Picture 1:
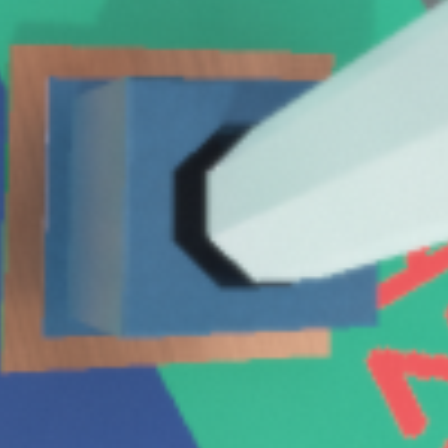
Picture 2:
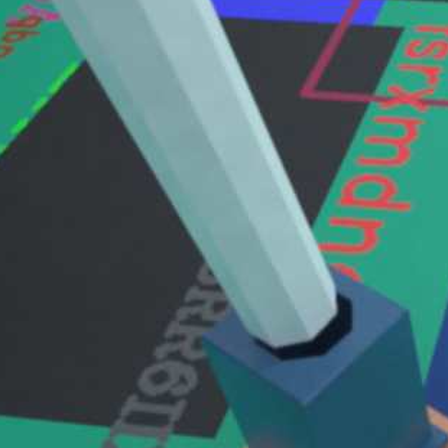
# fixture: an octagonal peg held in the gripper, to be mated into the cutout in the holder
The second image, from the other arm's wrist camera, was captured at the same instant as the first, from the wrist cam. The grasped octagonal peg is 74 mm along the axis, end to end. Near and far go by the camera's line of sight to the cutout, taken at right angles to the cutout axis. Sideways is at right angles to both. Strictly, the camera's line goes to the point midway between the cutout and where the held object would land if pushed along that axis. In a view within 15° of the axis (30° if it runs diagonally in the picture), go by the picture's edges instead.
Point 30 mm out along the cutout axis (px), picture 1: (365, 204)
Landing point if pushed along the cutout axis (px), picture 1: (280, 205)
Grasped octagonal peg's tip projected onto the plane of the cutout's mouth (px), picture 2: (295, 315)

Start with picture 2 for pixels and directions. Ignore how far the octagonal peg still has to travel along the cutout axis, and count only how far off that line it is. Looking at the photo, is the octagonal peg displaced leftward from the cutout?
Yes

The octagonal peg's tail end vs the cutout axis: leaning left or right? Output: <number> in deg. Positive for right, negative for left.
-6

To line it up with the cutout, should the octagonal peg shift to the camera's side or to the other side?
the camera's side
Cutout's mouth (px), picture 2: (304, 321)
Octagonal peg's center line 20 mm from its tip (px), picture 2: (244, 215)

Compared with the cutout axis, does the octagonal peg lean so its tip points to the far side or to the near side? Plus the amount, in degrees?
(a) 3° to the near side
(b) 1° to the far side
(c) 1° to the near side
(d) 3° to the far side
d

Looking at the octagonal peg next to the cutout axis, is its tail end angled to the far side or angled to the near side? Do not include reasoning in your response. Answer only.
Near side
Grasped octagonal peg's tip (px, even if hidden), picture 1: (282, 205)
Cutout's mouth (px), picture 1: (257, 204)
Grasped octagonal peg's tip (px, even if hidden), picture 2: (294, 312)
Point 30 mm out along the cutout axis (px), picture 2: (250, 150)
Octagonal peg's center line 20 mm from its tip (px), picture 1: (353, 172)
